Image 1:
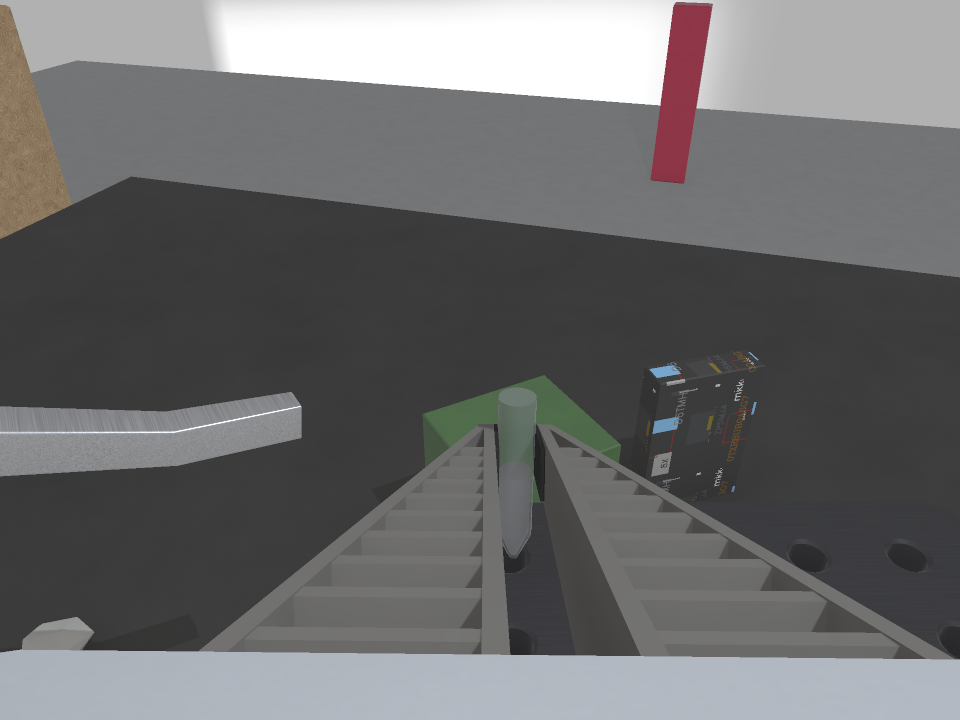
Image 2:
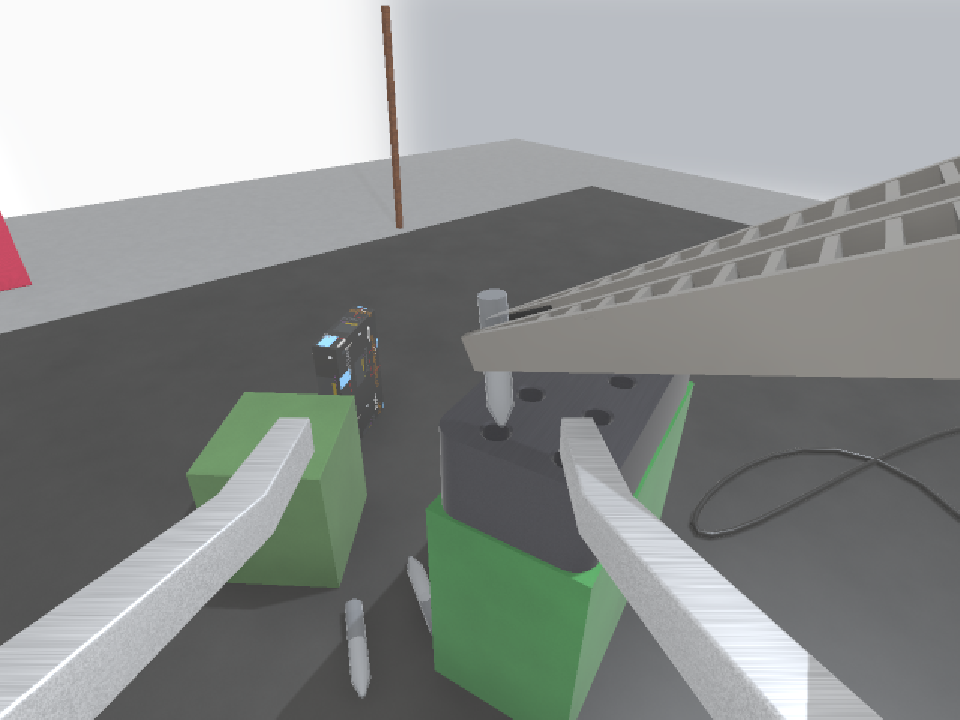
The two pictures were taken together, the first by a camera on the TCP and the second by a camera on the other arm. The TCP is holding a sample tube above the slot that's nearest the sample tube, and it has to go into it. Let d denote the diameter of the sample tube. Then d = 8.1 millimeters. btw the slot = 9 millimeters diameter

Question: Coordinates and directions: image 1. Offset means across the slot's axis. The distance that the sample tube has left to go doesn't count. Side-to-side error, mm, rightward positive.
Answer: 1.1 mm
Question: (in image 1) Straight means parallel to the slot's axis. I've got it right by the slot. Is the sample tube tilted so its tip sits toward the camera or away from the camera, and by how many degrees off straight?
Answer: Tip toward the camera, 6.1°
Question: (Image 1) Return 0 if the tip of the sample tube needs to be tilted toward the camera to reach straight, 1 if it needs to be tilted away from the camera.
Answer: 1
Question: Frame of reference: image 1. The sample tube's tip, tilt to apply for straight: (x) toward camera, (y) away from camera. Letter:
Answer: y
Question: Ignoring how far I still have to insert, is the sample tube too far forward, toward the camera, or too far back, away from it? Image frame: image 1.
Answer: It's too far forward.
